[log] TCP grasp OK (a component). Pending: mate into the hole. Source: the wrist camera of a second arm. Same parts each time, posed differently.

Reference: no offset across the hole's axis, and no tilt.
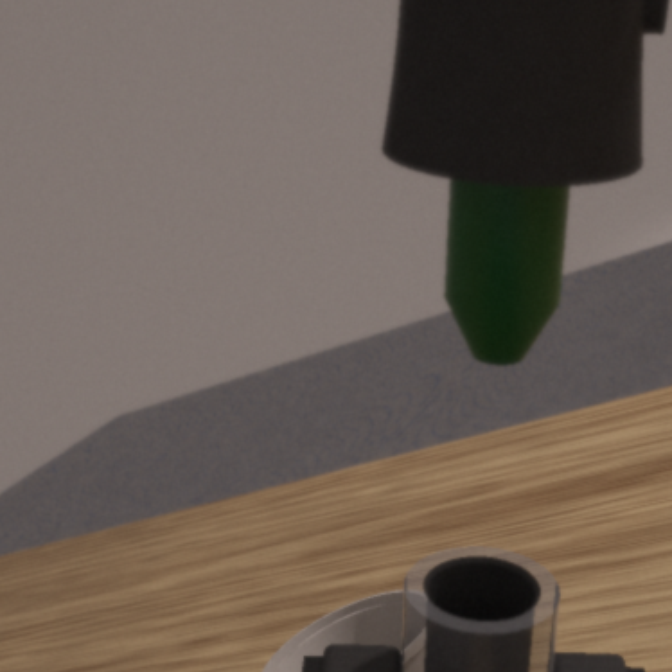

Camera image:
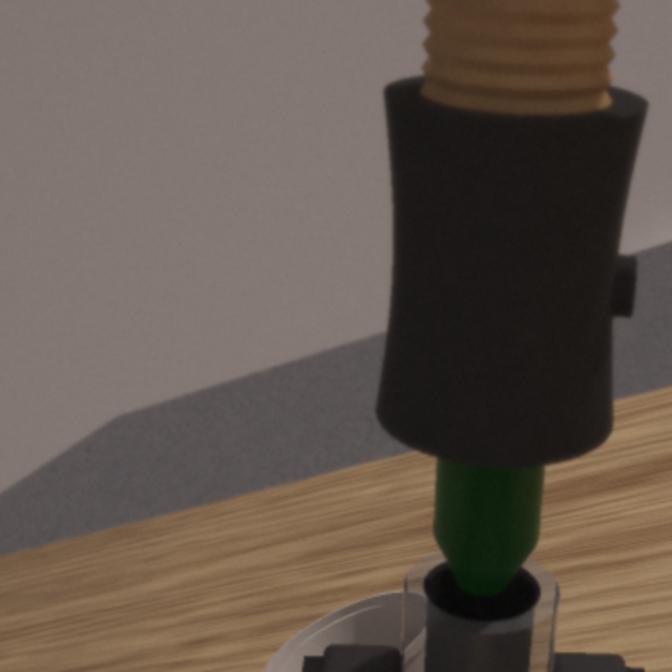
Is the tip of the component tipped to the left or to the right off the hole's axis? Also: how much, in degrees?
0°
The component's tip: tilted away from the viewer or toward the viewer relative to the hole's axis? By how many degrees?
0°
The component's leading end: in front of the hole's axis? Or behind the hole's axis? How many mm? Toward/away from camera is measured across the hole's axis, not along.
behind, 0.1 mm

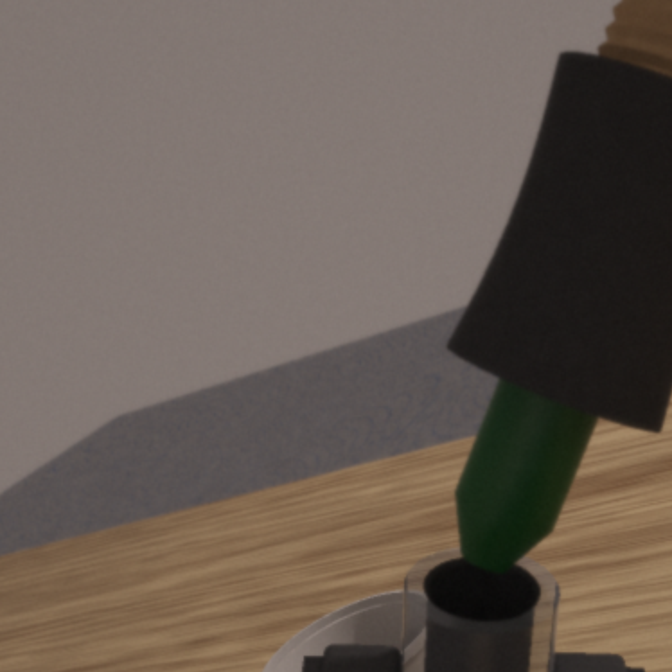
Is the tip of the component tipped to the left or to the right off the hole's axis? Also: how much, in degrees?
left, 17°
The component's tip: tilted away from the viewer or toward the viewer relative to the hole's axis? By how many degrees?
toward, 17°
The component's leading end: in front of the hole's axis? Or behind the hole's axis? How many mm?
0.0 mm

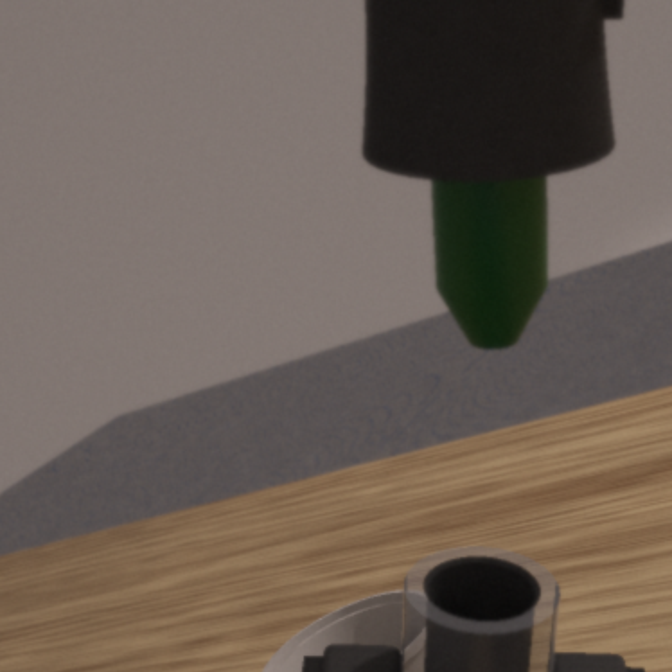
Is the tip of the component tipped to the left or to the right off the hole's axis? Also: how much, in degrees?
right, 5°
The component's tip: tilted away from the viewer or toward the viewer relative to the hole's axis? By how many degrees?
away, 2°
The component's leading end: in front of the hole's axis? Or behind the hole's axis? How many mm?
behind, 4.7 mm

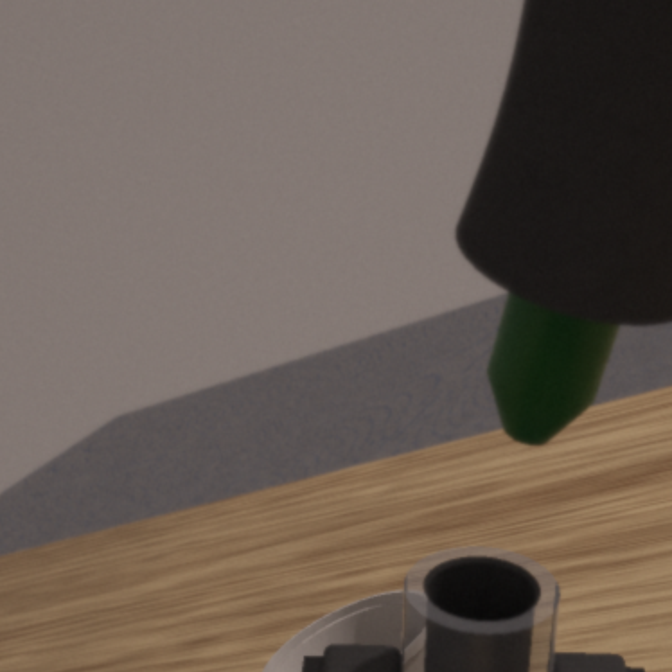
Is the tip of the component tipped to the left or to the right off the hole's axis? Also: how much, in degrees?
left, 10°
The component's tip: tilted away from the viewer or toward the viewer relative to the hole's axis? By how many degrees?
away, 8°
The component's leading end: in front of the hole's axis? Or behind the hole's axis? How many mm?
behind, 1.9 mm

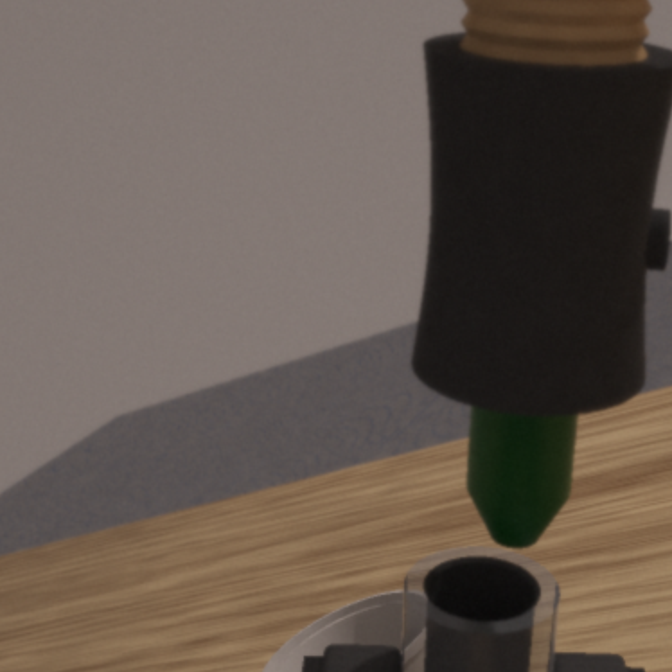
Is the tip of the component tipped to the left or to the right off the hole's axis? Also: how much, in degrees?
0°
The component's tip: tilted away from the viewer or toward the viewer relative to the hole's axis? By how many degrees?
0°
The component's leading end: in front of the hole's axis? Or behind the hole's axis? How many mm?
behind, 4.2 mm

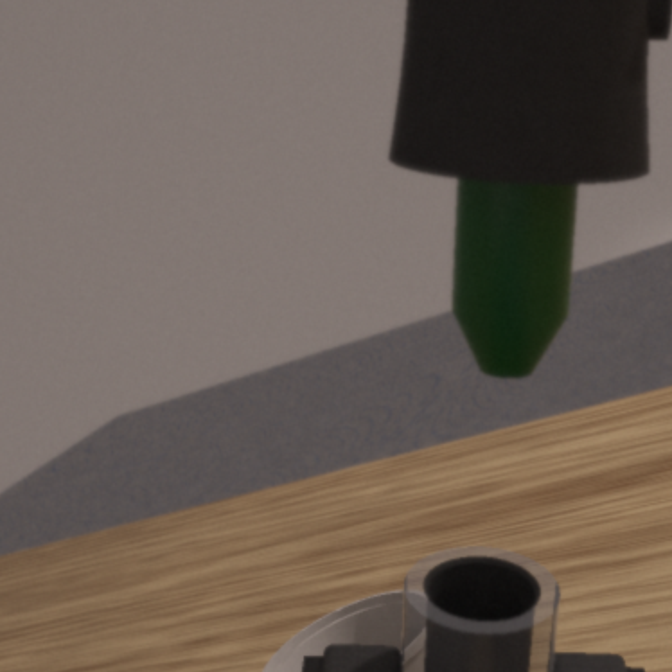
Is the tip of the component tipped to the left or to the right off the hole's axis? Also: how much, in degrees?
right, 1°
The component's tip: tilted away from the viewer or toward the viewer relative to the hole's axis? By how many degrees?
toward, 5°
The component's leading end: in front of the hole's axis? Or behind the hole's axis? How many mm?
in front, 2.1 mm

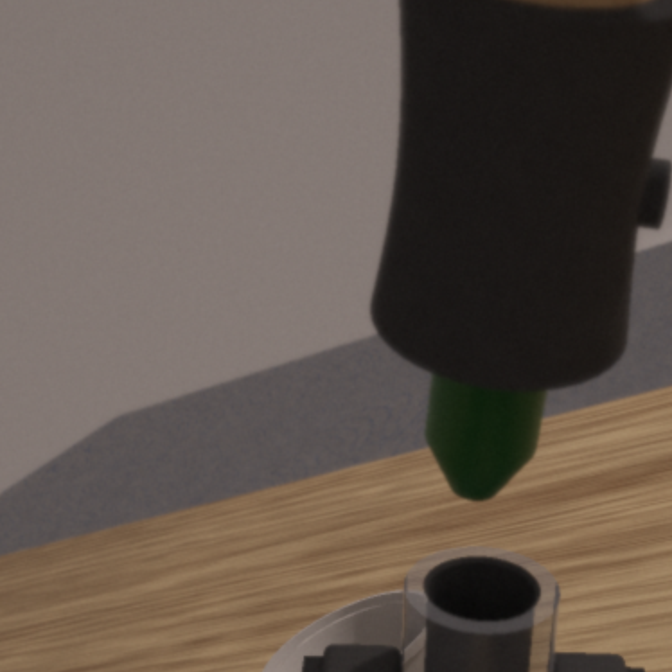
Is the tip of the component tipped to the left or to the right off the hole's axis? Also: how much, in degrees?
left, 4°
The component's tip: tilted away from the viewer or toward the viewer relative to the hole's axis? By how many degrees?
away, 11°
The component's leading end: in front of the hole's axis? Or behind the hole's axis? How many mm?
in front, 1.8 mm
